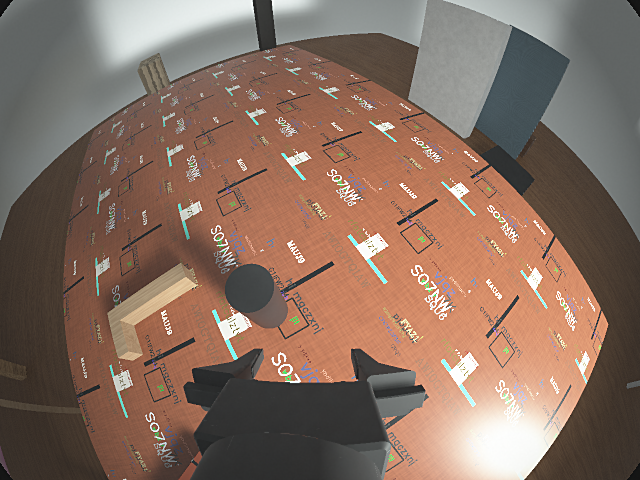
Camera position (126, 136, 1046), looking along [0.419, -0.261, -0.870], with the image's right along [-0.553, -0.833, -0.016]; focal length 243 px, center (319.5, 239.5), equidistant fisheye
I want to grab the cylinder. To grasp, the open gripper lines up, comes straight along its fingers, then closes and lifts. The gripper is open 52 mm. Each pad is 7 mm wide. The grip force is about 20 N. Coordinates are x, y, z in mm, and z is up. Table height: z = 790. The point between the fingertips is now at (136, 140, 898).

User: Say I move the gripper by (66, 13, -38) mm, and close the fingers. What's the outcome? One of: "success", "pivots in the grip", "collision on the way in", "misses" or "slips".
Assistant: success
